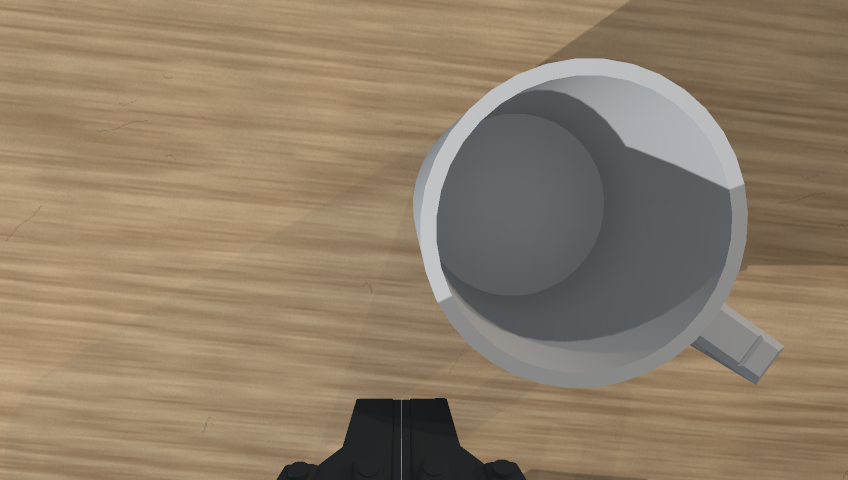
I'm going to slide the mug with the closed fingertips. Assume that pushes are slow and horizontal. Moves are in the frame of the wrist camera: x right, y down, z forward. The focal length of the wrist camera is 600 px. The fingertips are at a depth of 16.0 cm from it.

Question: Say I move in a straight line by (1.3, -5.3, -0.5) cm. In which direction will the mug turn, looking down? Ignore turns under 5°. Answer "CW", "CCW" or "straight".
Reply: CW
